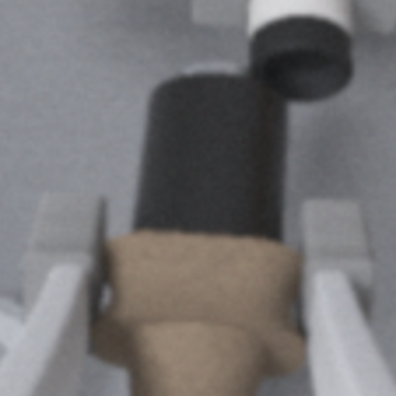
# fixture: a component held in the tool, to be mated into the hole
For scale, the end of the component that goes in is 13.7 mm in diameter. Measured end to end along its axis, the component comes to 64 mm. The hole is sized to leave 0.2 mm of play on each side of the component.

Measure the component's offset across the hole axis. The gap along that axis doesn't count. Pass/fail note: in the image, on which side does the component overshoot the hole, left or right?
Left
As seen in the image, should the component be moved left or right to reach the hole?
Right
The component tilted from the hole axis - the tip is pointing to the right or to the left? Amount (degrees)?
Right, 3°
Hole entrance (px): (301, 76)
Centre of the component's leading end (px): (221, 82)
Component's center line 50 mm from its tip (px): (194, 373)
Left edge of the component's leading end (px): (182, 80)
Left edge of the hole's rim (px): (259, 76)
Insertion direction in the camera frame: [-0.02, -0.83, 0.56]
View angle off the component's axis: 58°
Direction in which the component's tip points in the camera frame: [0.04, -0.84, 0.55]
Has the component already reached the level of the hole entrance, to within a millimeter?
Yes
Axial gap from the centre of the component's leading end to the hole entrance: 0.8 mm
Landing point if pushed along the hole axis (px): (221, 77)
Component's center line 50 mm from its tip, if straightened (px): (212, 371)
